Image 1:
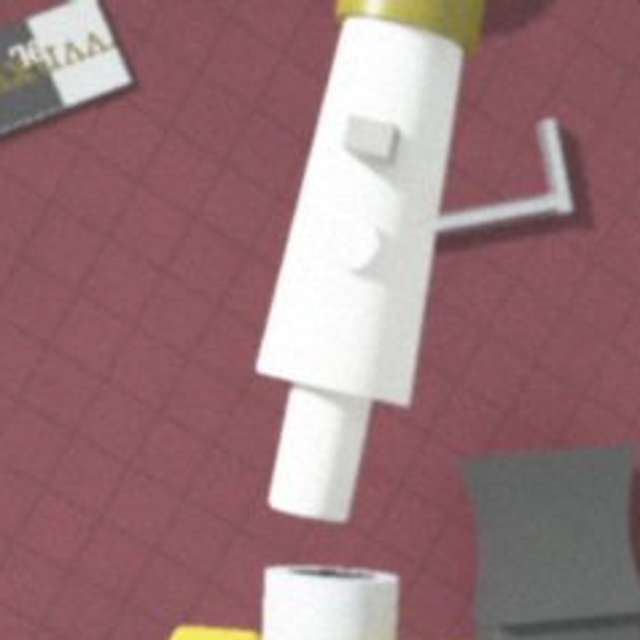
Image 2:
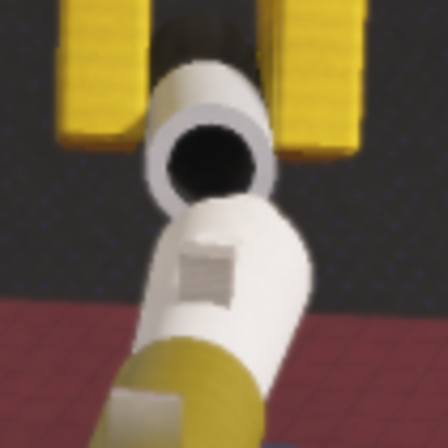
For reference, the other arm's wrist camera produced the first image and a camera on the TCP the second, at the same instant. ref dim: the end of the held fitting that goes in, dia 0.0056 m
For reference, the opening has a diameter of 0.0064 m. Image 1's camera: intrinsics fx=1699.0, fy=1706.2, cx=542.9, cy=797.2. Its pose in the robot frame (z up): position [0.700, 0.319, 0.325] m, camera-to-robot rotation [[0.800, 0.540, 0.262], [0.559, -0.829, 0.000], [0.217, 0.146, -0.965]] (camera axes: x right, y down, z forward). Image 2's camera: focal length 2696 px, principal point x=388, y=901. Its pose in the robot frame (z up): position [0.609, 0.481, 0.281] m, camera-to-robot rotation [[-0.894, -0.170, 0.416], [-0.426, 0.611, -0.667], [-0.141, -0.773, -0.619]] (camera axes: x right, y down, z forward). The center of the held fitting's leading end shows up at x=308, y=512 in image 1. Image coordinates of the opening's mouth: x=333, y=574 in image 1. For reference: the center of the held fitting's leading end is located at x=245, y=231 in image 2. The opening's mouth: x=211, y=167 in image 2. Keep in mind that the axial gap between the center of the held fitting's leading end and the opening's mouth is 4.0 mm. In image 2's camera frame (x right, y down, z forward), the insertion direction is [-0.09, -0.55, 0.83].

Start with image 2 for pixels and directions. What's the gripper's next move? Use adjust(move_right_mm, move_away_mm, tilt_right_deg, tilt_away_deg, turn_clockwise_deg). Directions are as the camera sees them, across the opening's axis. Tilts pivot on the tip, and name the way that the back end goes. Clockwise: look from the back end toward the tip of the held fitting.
adjust(-1.9, -3.6, 9, 2, 0)
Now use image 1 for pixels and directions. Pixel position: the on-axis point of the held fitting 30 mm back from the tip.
x=395, y=83
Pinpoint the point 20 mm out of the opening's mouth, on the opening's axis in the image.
x=347, y=282
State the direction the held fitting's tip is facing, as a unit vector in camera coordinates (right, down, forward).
[-0.23, 0.95, 0.21]
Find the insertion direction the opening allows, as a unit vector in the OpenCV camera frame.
[-0.07, 0.98, 0.21]
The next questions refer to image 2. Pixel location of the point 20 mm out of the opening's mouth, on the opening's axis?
x=222, y=267
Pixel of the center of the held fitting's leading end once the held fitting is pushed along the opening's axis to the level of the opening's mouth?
x=242, y=212
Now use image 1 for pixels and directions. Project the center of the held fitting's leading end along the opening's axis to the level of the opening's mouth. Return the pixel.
x=305, y=568
